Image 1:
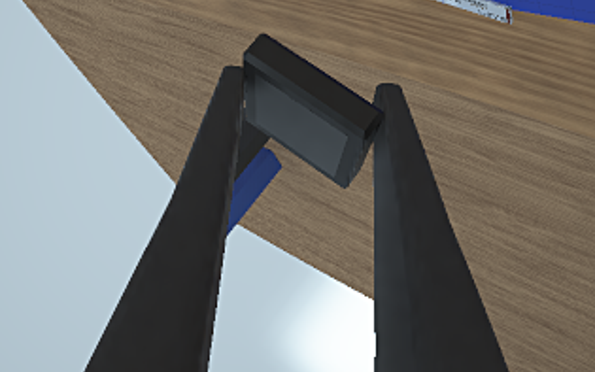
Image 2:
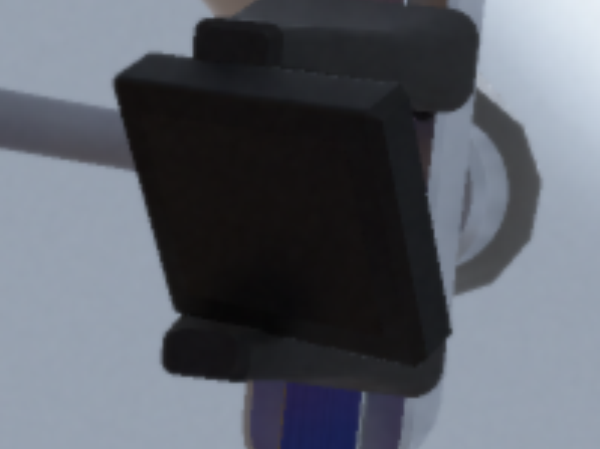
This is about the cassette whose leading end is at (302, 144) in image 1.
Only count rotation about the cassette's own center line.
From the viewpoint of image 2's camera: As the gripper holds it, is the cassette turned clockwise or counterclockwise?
Counterclockwise
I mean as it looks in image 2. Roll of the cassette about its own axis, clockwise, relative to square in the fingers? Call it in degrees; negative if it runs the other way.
-31.3
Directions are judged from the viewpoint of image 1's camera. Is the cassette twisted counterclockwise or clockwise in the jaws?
Clockwise
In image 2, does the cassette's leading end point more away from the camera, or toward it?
Toward
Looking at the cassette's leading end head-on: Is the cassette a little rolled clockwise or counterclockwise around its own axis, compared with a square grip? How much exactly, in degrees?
Counterclockwise, 31.3 degrees
